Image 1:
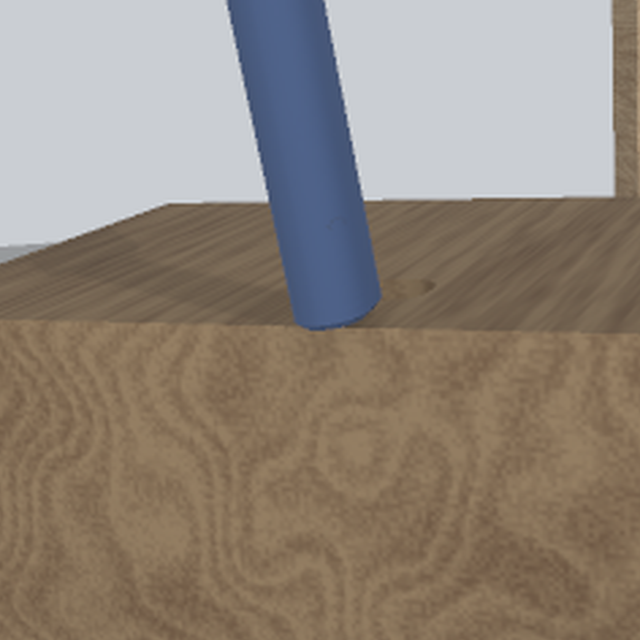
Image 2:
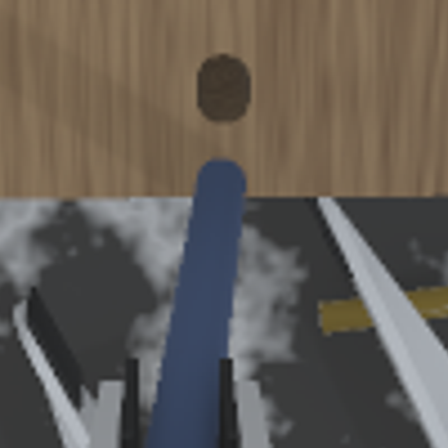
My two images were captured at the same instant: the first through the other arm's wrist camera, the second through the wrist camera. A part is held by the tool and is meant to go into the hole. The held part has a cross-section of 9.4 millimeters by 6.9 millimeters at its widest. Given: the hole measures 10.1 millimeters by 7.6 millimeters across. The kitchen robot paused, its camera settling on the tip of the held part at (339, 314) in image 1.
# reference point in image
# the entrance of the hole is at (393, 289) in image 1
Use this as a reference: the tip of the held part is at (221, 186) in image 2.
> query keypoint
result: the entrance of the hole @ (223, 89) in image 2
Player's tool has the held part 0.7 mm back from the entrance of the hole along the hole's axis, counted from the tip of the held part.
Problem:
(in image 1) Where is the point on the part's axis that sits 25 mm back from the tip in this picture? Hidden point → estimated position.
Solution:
(282, 33)
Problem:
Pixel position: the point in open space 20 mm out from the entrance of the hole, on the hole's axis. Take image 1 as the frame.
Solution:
(382, 79)
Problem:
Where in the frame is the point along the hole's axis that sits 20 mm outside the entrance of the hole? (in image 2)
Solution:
(230, 129)
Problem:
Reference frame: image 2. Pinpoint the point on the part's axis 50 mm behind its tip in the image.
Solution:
(191, 385)
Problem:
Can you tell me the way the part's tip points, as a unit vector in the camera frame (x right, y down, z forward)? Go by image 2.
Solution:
[0.09, -0.39, 0.92]
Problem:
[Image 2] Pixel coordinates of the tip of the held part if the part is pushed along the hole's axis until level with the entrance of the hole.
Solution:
(220, 185)
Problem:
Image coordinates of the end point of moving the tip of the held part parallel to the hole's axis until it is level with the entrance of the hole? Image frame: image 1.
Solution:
(340, 322)
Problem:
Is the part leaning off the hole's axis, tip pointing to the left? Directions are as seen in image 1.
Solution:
no
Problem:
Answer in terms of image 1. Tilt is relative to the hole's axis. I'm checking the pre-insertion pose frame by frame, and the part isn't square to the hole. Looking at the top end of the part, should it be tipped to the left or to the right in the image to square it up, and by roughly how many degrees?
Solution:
To the right, about 8°
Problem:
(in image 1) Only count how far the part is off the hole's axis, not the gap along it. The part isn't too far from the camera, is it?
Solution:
No, it isn't.
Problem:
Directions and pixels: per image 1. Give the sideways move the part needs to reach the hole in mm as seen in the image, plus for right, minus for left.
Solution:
+5 mm
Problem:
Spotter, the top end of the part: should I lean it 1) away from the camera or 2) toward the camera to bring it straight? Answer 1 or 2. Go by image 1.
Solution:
1
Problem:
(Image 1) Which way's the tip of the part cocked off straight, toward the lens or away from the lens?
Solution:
Away
